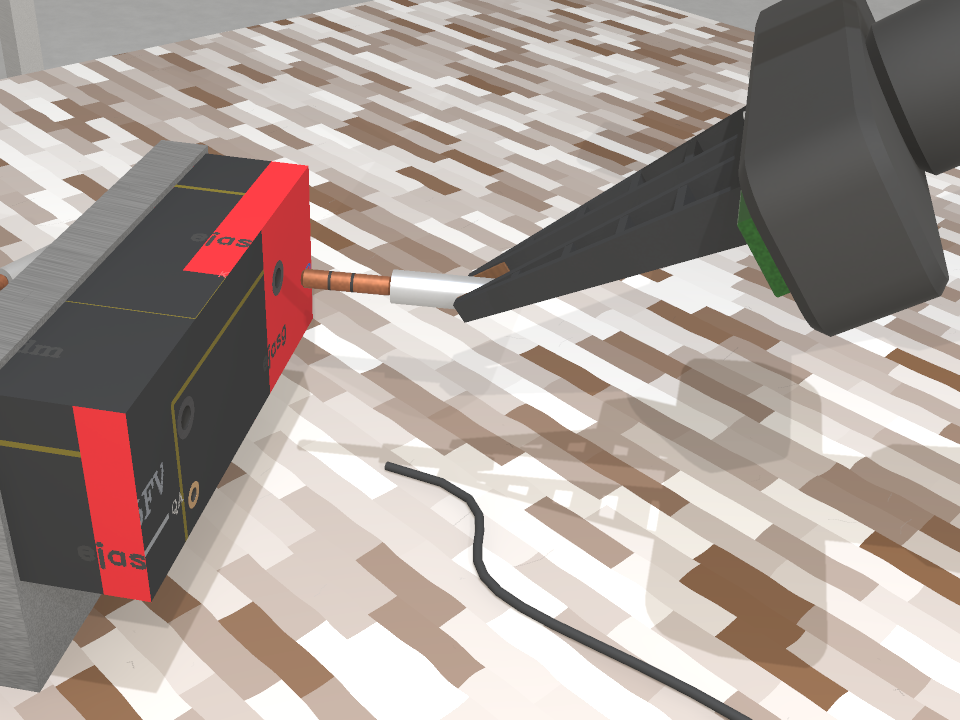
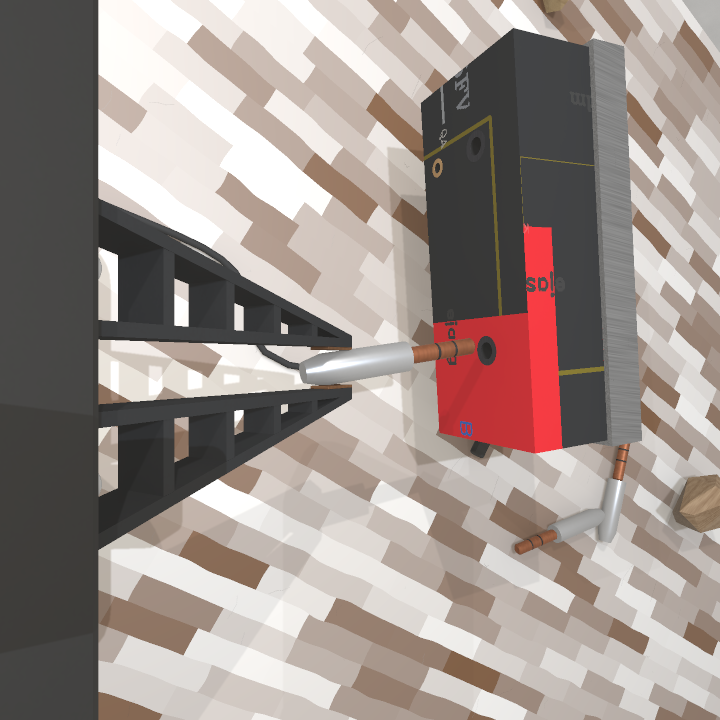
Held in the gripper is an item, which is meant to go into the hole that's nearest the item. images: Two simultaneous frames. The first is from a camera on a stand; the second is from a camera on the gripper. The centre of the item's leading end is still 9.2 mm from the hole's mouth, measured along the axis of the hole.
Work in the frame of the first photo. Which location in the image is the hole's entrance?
(277, 278)

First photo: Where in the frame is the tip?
(302, 277)

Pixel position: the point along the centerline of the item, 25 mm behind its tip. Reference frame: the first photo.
(377, 284)

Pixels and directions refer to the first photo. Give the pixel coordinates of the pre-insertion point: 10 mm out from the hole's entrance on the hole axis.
(306, 281)

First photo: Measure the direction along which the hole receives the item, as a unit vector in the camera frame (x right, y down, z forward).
[-0.99, -0.13, 0.11]

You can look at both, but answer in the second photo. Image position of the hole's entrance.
(486, 350)

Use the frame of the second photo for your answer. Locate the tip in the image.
(471, 345)

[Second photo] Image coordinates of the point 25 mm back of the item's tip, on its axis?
(417, 354)

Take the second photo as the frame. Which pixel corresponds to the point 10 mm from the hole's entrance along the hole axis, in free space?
(466, 352)

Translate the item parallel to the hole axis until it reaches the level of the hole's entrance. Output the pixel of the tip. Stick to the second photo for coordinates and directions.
(490, 344)

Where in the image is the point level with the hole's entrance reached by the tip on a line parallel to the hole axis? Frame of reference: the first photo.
(275, 274)

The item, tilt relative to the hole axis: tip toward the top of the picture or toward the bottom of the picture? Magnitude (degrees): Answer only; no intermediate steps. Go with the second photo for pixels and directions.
4° up

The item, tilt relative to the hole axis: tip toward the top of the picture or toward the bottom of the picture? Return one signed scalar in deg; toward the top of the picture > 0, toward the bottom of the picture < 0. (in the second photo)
4

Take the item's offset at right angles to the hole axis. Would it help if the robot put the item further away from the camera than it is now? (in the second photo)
Yes

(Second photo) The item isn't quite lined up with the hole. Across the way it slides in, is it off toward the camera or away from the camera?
toward
